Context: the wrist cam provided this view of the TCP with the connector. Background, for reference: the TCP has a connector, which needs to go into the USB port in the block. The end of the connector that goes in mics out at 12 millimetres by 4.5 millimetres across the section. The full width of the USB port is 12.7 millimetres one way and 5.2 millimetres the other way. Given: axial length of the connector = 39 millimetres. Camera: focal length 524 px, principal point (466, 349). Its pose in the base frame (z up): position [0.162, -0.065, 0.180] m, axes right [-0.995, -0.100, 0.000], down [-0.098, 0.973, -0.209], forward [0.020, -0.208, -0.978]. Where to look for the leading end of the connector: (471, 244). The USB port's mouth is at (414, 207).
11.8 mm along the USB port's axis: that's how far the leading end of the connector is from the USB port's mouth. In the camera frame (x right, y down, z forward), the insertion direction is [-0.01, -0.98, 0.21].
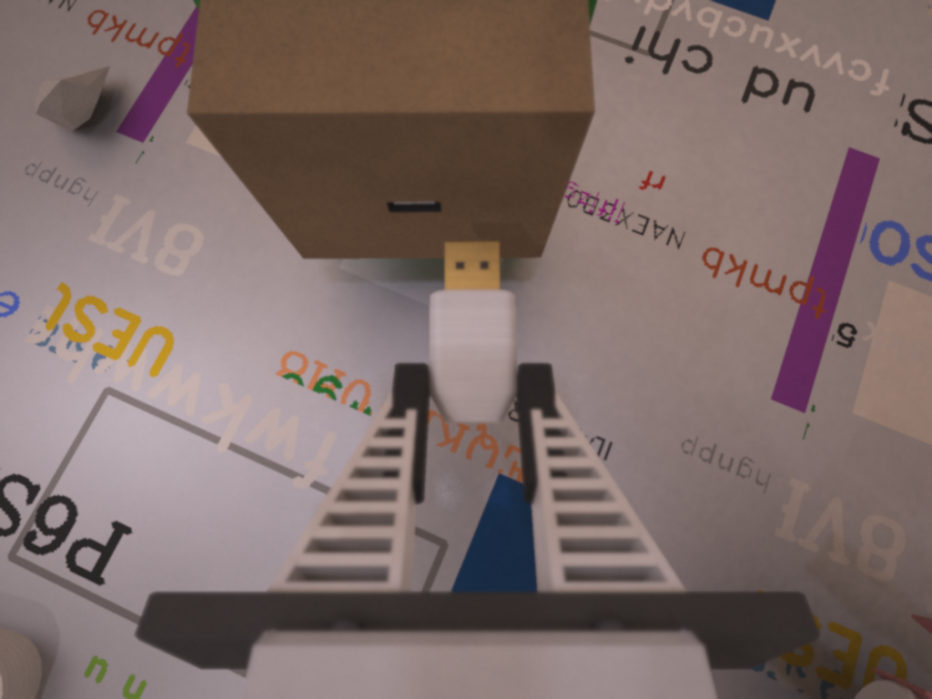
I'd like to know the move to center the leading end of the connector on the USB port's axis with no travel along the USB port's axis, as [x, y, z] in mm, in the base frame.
[13.4, 1.4, -4.9]
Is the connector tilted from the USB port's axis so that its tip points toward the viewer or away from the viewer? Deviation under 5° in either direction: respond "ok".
ok
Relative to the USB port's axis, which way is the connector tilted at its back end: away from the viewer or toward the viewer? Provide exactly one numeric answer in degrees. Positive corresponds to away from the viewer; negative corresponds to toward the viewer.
0
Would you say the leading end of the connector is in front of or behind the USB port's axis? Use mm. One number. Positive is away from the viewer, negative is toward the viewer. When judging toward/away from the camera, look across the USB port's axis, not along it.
-5.5
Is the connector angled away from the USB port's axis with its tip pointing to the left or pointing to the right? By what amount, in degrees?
0°
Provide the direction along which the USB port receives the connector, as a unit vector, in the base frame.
[0.11, -0.99, 0.00]
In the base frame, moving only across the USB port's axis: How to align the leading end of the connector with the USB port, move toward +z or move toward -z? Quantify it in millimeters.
-z, 4.9 mm
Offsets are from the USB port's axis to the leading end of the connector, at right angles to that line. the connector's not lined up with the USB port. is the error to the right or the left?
to the right
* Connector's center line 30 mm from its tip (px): (473, 377)
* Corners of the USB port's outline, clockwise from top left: (386, 201), (440, 201), (441, 212), (389, 212)
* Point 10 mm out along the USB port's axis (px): (413, 246)
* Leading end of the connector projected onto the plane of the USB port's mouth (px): (471, 196)
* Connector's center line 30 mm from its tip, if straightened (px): (473, 377)
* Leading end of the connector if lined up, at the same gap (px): (413, 253)
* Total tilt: 0°
